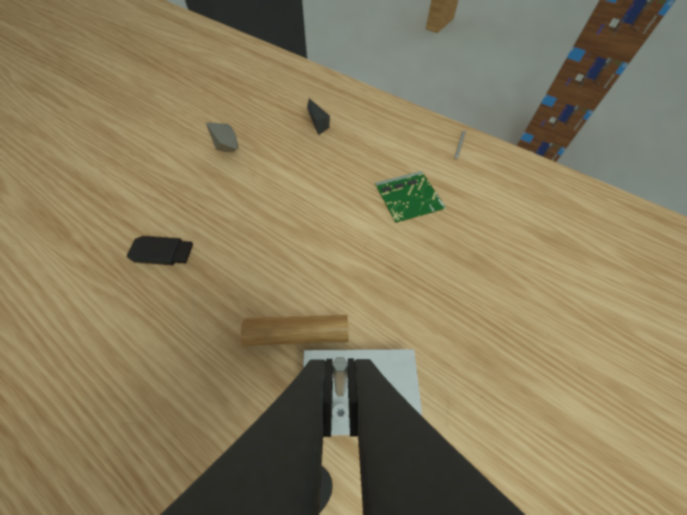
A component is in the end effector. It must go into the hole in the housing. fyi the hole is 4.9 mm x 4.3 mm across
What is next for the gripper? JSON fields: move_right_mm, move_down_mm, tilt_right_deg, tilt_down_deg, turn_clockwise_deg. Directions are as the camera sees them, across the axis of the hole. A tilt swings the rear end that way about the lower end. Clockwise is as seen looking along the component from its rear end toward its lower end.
{"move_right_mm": 0.1, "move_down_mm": 0.0, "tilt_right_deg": 0, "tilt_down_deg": 0, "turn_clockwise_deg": 0}
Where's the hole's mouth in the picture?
(340, 412)
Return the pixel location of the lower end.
(340, 391)
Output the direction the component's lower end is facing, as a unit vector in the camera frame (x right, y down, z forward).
[-0.01, 0.52, 0.86]
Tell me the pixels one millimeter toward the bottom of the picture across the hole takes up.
1.8
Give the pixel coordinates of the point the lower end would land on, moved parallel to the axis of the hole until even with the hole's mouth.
(340, 412)
